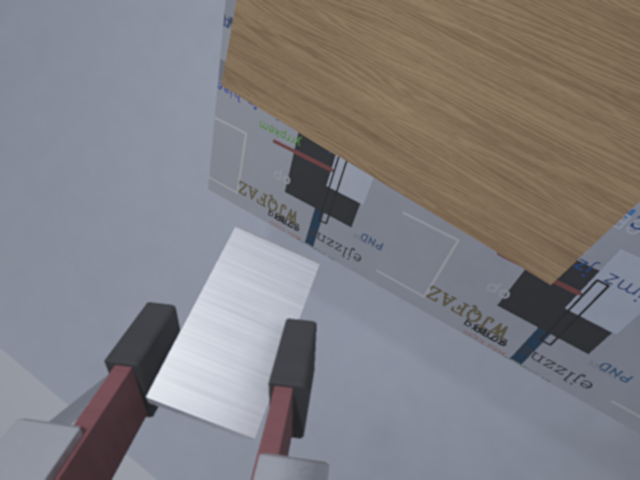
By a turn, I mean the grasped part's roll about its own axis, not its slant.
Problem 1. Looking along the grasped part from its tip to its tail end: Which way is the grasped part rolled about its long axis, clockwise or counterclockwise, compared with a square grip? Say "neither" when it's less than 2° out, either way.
Counterclockwise

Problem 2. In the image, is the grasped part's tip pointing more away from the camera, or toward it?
Away
